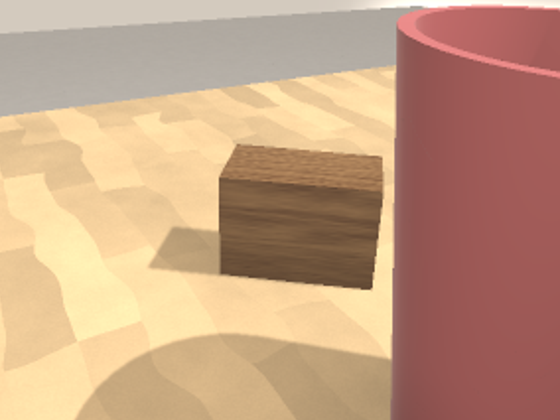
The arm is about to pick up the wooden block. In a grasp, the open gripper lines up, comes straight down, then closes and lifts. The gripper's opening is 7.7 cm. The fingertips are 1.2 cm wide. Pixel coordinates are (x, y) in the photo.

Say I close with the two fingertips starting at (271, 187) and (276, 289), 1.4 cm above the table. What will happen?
It's held firmly, and lifts cleanly.
